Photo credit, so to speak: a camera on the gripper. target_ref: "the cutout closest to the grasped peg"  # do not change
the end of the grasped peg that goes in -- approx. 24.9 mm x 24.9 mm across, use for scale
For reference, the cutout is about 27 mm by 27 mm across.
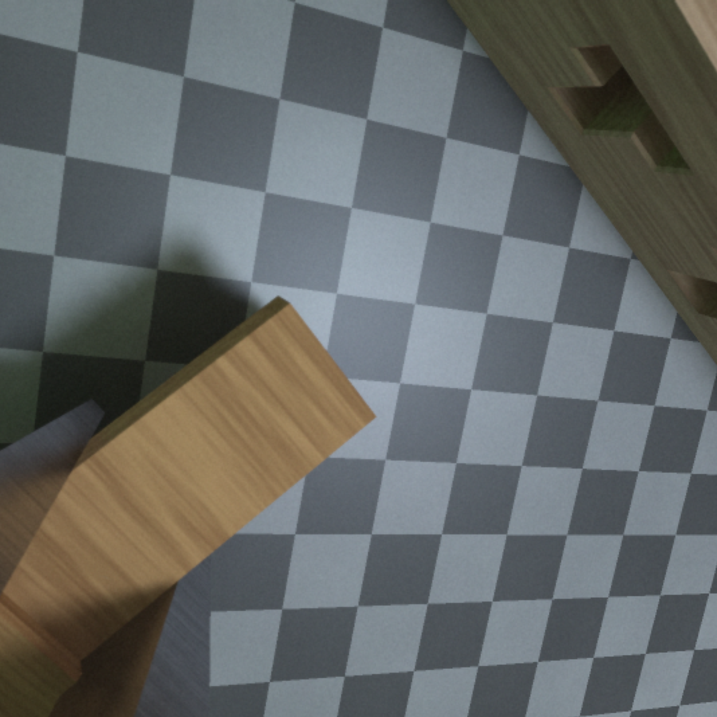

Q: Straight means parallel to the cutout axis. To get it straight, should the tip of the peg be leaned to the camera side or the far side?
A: Lean it 4° to the camera side.
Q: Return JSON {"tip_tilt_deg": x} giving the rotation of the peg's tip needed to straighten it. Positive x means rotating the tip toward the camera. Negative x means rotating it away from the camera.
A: {"tip_tilt_deg": 4}
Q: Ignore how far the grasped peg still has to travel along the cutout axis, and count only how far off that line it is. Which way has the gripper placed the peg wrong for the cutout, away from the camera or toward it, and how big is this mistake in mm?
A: Away from the camera, 6.4 mm.
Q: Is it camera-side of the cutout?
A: No.
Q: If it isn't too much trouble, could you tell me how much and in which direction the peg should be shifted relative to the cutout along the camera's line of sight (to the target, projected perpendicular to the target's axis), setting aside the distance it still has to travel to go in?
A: 6.4 mm toward the camera
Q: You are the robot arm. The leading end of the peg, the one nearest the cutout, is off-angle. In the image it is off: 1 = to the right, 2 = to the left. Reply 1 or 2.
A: 1
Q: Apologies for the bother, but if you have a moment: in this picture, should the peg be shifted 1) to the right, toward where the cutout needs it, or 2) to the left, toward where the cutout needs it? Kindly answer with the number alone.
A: 1
